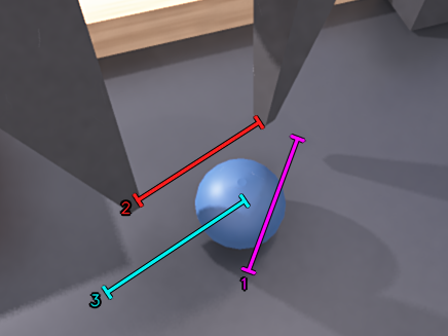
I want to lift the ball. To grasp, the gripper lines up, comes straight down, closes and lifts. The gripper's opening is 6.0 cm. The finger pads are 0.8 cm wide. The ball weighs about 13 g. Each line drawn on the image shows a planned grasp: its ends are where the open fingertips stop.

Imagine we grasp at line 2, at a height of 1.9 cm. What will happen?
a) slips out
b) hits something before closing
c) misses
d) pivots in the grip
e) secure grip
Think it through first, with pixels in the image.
Open fingertips: (137, 200) and (259, 122)
Way in: clear.
Between the pads: nothing. They close 0.3 cm to the side of it.
Answer: c
